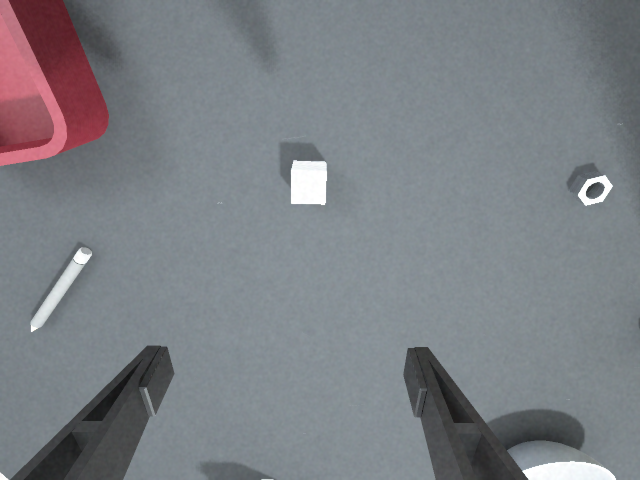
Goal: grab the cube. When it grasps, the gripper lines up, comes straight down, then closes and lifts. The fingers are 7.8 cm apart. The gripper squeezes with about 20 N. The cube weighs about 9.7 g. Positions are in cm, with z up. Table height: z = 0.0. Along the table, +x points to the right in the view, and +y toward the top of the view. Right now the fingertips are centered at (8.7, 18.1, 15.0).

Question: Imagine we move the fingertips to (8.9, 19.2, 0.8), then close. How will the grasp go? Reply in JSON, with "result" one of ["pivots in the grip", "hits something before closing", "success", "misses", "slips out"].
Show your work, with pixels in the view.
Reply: Open fingertips: (250, 186) and (365, 187)
Their height above the table: 0.8 cm
Way in: clear.
The fingers overlap it by 1.4 cm from their tips.
Width at the pads: 2.1 cm
Once gripped, the pads press on it head-on.
Weight: about 9.7 g
Center of mass: (309, 182), 0.4 cm horizontally from the middle of where it's gripped
The pads can hold that.
Answer: {"result": "success"}

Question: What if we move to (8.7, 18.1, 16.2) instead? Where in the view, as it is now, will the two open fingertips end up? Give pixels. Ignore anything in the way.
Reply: (157, 388) and (412, 389)

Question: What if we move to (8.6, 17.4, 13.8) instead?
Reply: (185, 346) and (393, 348)

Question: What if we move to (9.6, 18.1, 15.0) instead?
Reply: (197, 359) and (431, 360)
